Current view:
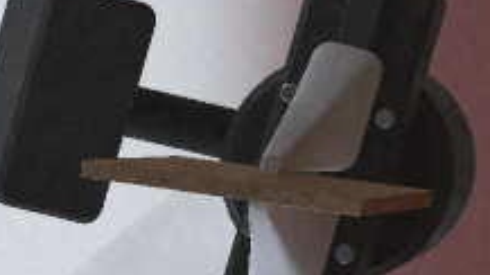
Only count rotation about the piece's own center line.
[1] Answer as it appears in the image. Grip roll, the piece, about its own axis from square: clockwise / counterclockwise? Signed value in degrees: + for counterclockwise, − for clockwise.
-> 8

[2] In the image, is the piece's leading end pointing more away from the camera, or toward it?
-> Toward

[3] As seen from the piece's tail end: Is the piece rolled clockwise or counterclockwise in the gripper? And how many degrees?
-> Clockwise, 8 deg
